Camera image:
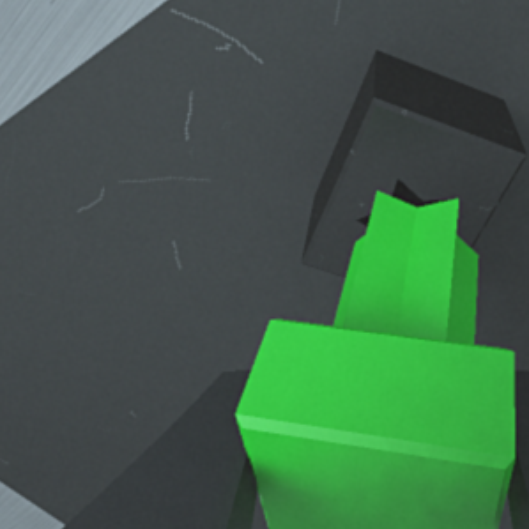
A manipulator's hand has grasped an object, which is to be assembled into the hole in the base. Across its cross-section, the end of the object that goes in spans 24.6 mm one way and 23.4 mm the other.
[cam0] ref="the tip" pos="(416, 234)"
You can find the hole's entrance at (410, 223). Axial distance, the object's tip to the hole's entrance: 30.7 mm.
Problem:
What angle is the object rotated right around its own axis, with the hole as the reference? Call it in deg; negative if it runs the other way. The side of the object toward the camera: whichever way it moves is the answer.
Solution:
-22
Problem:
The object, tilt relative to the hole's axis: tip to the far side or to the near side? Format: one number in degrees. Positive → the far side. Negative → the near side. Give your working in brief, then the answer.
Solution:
If it were straight, the object would be seen about 37° from end-on
It's seen about 46° from end-on
Its tail end leans 46 - 37 = 9° to the far side, so its tip points to the near side
Answer: -9
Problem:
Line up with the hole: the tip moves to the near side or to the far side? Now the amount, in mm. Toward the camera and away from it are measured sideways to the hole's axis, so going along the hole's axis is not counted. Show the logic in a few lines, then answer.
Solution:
Tip at (416, 234), hole at (410, 223)
Gap along the axis ≈ 30.7 mm
Pushed straight in, it lands at (411, 157)
Its miss has a component of 65.7 px to the near side
Scale that way ≈ 3.41 px/mm
Offset = 65.7 / 3.41 = 19.3 mm
Answer: Far side, 19.3 mm
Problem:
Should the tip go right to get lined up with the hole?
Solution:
No
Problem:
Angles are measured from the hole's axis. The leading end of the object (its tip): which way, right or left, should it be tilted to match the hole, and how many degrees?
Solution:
Left, 9°
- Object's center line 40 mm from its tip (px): (384, 434)
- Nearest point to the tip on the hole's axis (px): (415, 309)
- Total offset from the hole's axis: 19.3 mm
